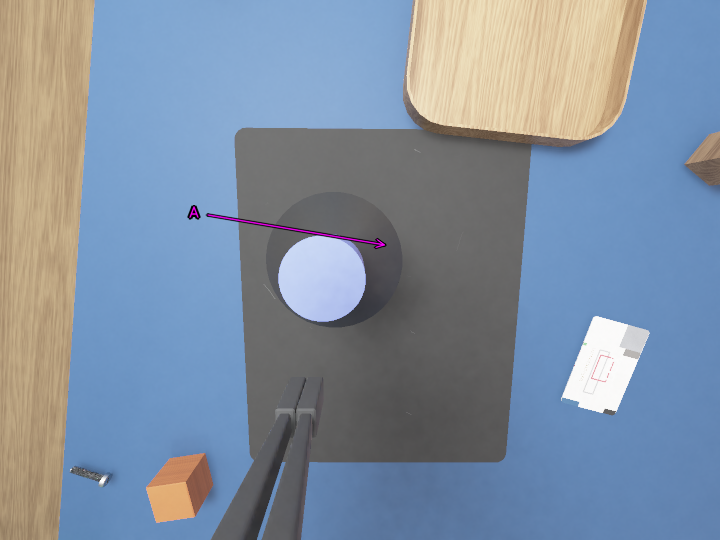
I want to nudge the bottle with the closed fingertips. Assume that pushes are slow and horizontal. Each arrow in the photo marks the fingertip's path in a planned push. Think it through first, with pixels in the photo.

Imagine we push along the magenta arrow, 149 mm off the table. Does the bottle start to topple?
Center of mass: (340, 253)
Path: (207, 214) to (384, 244)
The push is 149 mm up, and the edge of the base is 33 mm past the center of mass.
Tipping takes table friction over about 0.2, and most tables have more.
Answer: Yes
